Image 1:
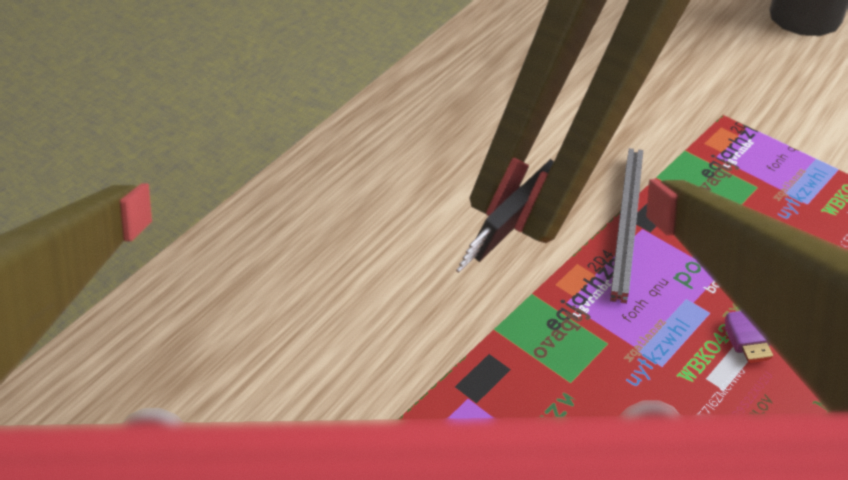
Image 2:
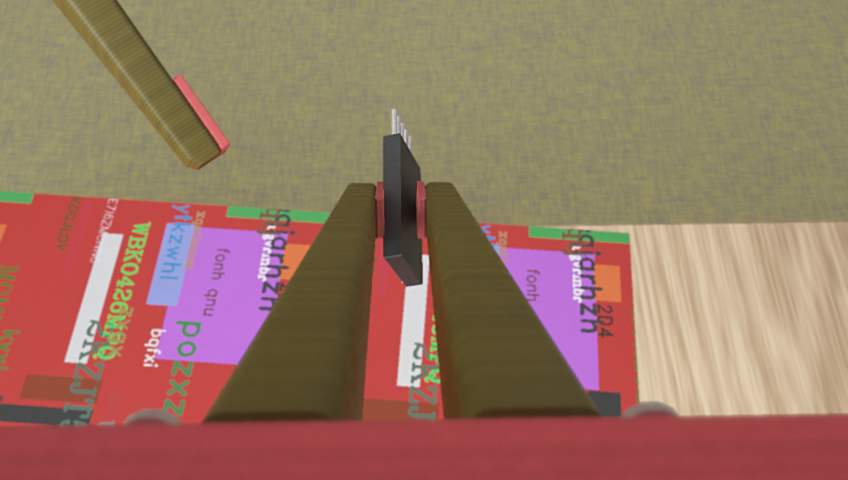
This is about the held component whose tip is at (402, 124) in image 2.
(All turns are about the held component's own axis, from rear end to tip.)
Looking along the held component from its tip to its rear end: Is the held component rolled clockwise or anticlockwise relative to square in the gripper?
Clockwise

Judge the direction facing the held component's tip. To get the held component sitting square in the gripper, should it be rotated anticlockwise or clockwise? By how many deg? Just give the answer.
Anticlockwise, 18 degrees
